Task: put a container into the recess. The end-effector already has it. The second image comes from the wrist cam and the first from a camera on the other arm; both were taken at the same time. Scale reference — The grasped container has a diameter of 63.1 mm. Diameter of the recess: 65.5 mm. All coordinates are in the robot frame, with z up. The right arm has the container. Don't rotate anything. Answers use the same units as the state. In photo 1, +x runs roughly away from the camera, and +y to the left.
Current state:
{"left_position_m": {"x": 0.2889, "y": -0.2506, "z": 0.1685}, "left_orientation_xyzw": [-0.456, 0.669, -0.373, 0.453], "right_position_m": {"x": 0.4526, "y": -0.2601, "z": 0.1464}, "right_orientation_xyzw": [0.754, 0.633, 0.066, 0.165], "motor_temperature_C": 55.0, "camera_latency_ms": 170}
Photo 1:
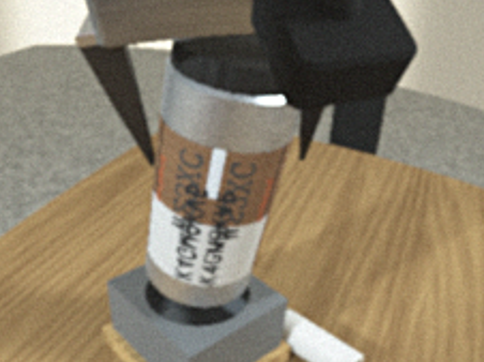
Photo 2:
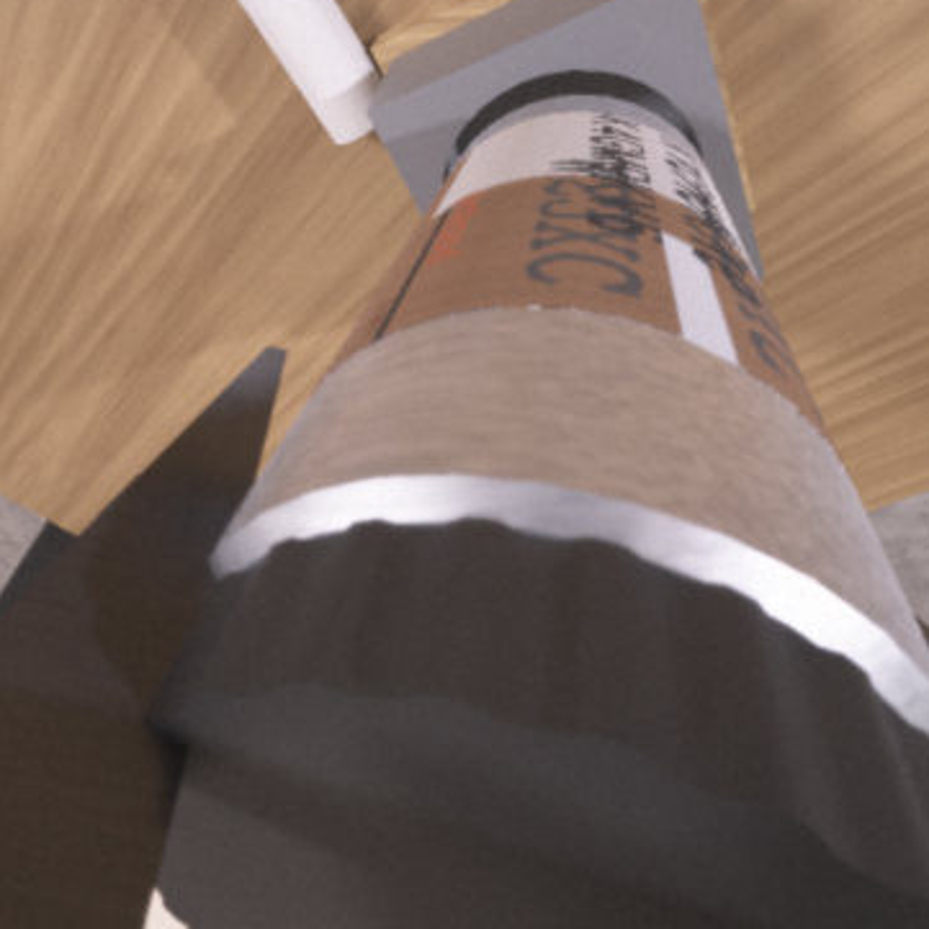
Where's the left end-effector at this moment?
{"x": 0.2889, "y": -0.2506, "z": 0.1685}
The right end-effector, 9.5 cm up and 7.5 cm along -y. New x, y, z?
{"x": 0.4526, "y": -0.3351, "z": 0.2414}
